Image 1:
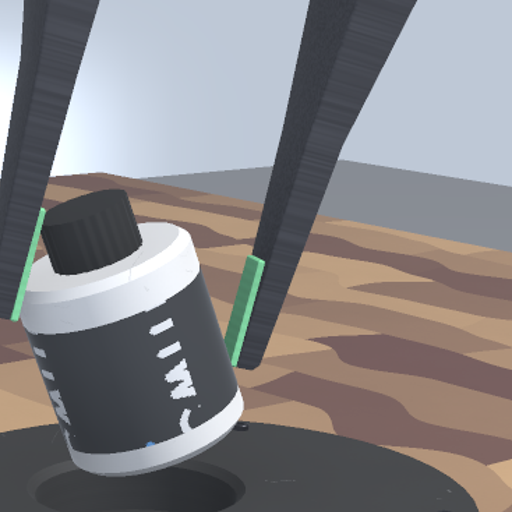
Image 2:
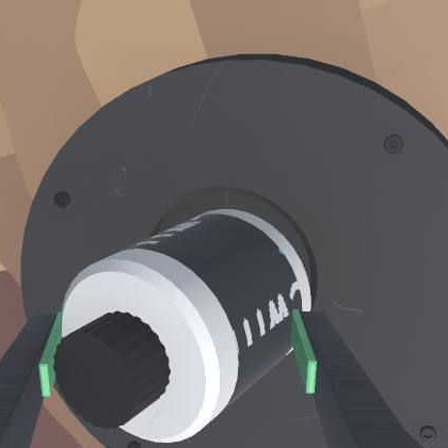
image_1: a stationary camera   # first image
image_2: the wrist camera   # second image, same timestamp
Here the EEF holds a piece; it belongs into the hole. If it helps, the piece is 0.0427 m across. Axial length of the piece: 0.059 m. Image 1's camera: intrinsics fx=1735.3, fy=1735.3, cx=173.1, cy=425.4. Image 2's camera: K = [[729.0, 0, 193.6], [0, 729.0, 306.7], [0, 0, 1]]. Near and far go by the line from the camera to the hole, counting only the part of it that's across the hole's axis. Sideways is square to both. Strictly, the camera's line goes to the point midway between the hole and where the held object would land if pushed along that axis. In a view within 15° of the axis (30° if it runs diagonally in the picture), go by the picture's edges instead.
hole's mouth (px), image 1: (136, 486)
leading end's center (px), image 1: (159, 436)
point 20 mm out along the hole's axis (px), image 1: (137, 404)
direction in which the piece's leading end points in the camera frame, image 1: [0.30, 0.88, 0.37]
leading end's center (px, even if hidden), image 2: (239, 286)
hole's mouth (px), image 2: (223, 277)
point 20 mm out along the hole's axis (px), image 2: (207, 306)
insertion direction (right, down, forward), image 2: [0.24, -0.40, 0.88]
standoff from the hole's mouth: 11.0 mm
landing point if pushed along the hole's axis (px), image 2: (246, 271)
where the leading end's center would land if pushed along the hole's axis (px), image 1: (159, 480)
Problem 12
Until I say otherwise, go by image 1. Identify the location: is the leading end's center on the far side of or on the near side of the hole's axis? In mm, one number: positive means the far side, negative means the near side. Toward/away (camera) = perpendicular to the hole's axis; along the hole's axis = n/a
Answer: 4.2
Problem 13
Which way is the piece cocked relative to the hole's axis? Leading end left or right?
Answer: right
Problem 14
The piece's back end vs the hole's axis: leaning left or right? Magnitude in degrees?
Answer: 18.5° left
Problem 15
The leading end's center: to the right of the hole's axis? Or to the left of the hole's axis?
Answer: right
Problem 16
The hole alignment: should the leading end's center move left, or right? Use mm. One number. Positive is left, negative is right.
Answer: 5.4
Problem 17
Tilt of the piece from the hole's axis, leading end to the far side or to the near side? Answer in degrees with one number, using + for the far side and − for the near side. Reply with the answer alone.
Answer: 6.4
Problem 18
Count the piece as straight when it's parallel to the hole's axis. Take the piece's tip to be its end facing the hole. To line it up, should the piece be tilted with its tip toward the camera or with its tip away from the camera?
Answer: Tilt it 6.4° with its tip toward the camera.
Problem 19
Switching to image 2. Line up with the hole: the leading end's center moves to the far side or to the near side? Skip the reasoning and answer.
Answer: far side
